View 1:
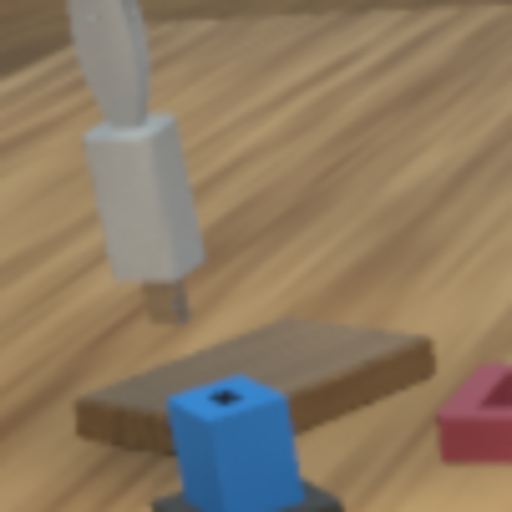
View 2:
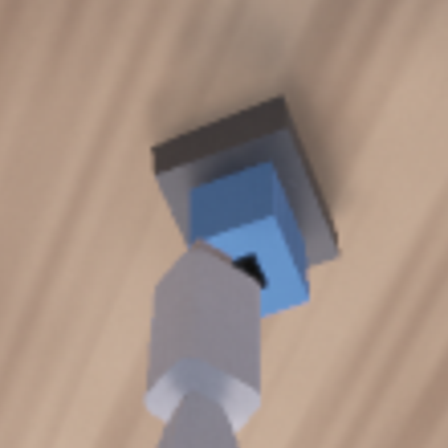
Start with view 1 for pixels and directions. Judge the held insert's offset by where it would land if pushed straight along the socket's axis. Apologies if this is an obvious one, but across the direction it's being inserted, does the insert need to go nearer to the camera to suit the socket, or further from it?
nearer
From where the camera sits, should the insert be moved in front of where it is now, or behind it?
in front
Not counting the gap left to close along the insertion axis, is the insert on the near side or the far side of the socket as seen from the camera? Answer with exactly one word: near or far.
far
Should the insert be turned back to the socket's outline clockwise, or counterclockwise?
clockwise
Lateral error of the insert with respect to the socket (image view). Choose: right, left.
Left
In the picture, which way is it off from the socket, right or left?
left
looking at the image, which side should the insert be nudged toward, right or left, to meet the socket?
right
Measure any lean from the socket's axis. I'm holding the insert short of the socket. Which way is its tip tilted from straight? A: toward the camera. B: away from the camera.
B
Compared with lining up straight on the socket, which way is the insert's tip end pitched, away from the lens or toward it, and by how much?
Away from the lens, 4°
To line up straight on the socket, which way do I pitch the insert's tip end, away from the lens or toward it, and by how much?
Toward the lens, 4°
